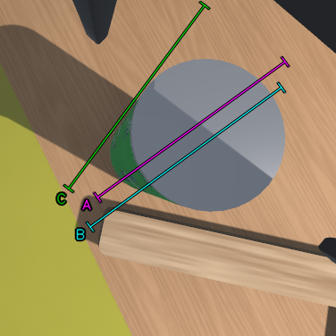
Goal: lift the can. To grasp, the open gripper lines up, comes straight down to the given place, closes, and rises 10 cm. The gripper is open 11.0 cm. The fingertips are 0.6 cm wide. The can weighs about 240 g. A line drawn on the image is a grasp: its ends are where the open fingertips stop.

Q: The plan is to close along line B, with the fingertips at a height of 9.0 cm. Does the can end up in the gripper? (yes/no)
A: yes
